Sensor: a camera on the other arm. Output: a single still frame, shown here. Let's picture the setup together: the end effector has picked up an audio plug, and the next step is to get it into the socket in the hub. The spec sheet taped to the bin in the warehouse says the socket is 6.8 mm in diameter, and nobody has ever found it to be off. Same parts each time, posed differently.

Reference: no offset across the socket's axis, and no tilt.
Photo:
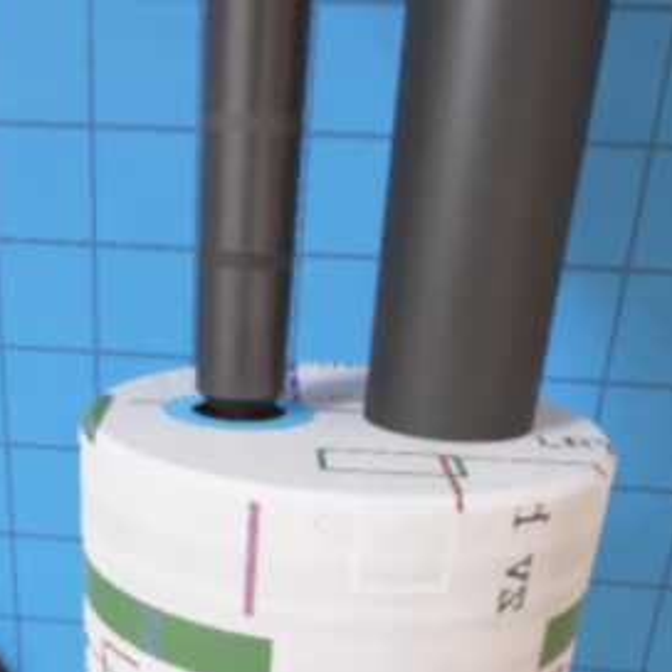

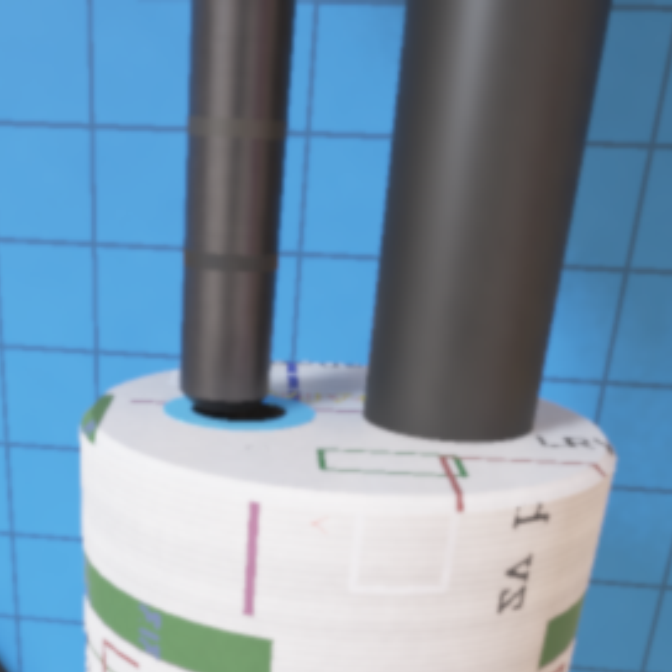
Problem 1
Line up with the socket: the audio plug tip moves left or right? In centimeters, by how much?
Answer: Right, 0.11 cm
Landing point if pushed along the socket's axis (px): (223,407)
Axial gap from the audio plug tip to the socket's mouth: 0.02 cm

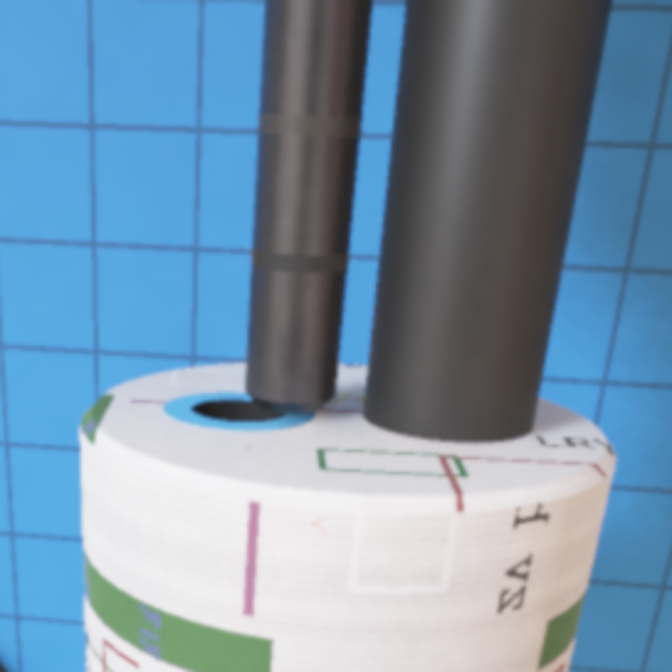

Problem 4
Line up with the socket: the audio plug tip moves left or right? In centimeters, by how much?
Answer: Left, 0.35 cm
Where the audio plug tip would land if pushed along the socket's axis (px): (288,414)
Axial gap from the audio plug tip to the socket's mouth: 0.06 cm

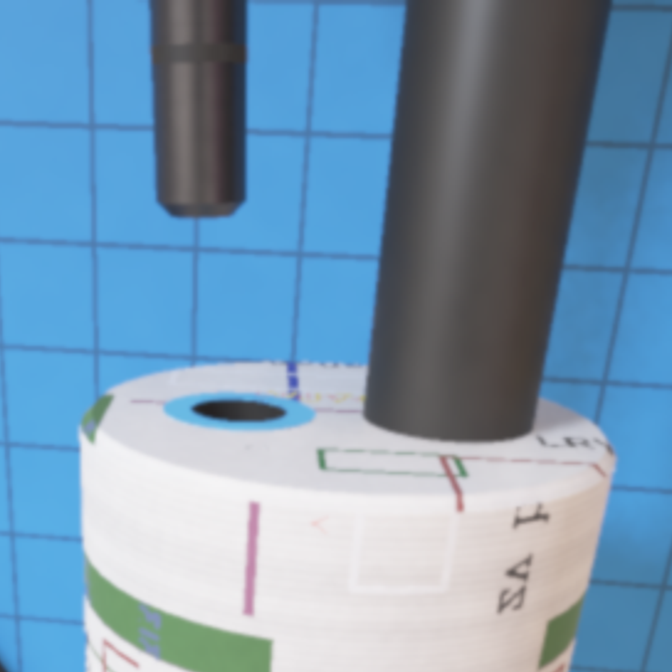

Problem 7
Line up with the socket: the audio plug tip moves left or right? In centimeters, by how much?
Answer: Right, 0.31 cm
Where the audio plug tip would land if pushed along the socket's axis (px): (196,387)
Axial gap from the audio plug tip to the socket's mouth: 1.17 cm

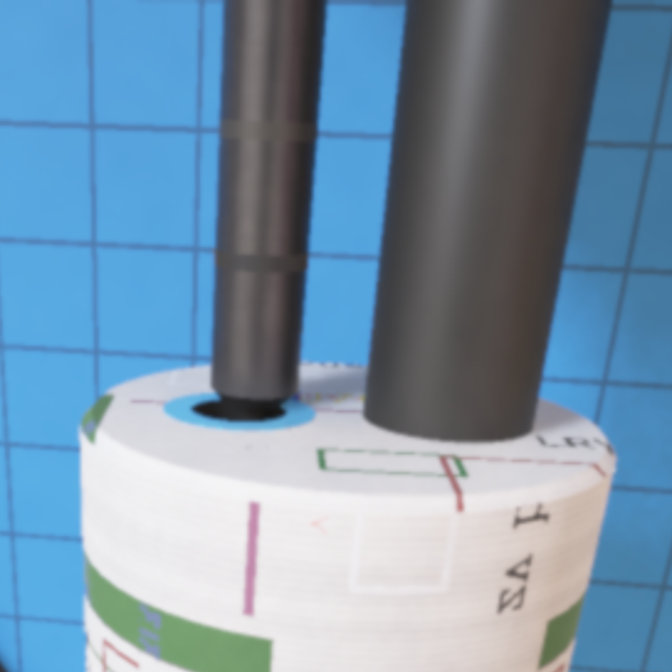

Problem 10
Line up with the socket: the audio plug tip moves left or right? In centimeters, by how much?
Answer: Left, 0.10 cm
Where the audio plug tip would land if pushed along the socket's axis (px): (253,403)
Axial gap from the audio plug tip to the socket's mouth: 0.01 cm
